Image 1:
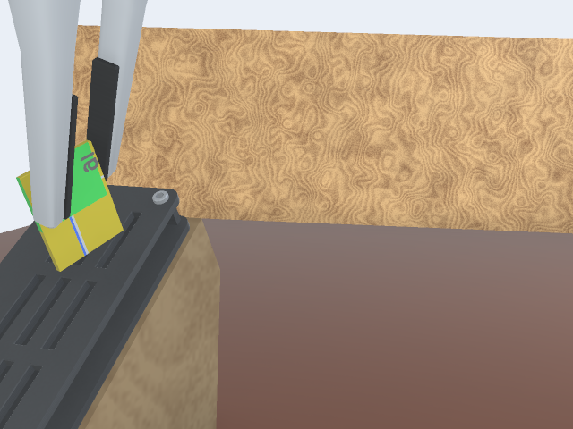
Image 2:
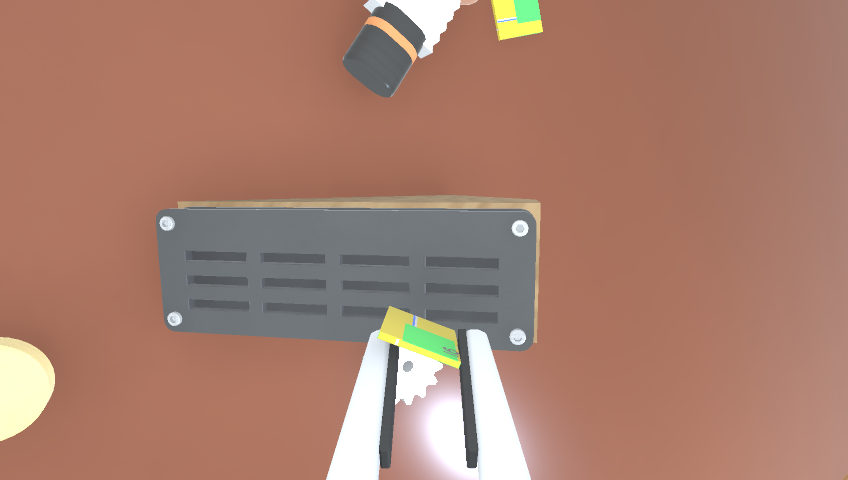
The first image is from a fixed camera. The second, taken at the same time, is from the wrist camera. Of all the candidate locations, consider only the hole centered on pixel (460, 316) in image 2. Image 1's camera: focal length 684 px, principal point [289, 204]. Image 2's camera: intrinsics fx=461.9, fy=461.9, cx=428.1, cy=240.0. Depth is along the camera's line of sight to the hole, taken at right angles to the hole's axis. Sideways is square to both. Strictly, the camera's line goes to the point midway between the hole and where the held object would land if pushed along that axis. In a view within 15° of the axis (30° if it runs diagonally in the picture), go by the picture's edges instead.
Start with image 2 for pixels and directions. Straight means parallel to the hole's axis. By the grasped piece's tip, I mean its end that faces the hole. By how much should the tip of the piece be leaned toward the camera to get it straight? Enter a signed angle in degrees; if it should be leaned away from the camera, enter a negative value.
7°

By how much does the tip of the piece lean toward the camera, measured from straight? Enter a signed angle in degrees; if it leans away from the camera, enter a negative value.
-7°

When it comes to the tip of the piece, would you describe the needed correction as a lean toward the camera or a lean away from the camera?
Toward

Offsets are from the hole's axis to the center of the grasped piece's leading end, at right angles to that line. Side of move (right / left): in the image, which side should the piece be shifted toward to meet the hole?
Right

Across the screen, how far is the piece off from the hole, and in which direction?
12 mm to the left

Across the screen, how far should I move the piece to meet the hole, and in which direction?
12 mm to the right

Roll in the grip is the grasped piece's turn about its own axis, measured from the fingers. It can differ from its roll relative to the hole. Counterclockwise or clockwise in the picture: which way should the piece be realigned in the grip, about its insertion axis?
counterclockwise

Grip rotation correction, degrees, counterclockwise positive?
+21°

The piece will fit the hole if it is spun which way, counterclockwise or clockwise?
counterclockwise

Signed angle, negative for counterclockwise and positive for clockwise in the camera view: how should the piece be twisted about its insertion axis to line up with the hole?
-21°

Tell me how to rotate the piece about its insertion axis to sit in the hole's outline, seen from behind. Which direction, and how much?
Counterclockwise, 21 degrees

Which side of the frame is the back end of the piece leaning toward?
Right
